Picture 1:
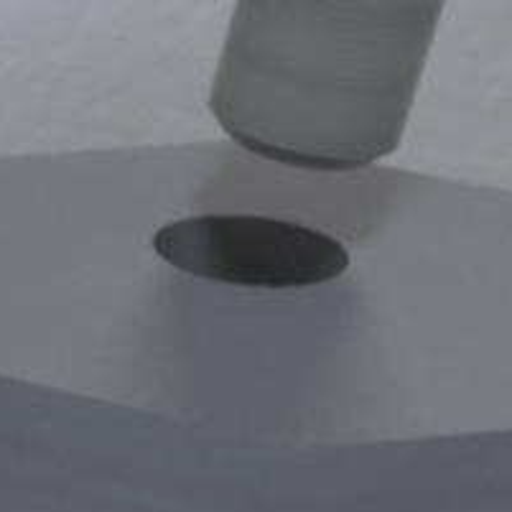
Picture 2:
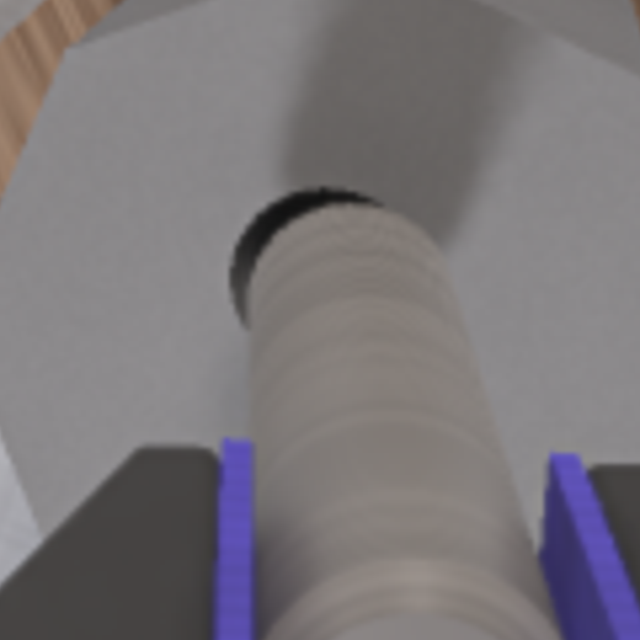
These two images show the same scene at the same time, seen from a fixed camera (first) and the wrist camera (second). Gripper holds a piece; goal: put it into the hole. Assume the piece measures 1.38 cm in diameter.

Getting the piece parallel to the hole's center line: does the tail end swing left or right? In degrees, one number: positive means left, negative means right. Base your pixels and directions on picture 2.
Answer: 7.2
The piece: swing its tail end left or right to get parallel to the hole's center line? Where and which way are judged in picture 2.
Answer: left
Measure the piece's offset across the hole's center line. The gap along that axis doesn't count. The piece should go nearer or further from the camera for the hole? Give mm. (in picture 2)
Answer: Further, 2.1 mm.
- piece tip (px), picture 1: [296, 140]
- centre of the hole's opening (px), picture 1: [250, 250]
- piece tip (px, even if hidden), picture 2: [349, 295]
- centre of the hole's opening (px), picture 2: [326, 282]
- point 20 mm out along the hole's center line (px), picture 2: [297, 377]
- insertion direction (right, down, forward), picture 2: [0.17, -0.29, 0.94]
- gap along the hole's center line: 7.9 mm
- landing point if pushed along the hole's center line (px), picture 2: [358, 262]
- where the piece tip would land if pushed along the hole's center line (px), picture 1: [280, 243]
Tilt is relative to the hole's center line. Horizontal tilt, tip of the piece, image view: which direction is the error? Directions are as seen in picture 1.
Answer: Left
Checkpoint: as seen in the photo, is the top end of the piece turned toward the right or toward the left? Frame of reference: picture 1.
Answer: right
